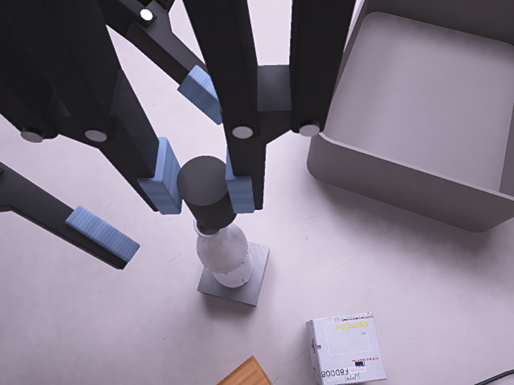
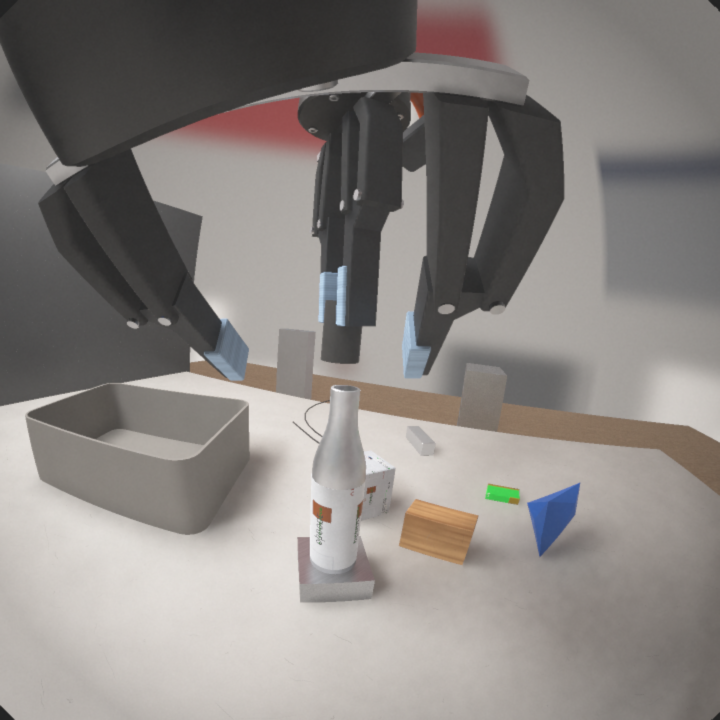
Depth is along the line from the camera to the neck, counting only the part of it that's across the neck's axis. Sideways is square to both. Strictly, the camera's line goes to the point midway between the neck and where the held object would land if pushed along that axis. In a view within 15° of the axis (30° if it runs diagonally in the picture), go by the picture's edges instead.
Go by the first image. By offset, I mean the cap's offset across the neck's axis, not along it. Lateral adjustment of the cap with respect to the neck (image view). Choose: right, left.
Left
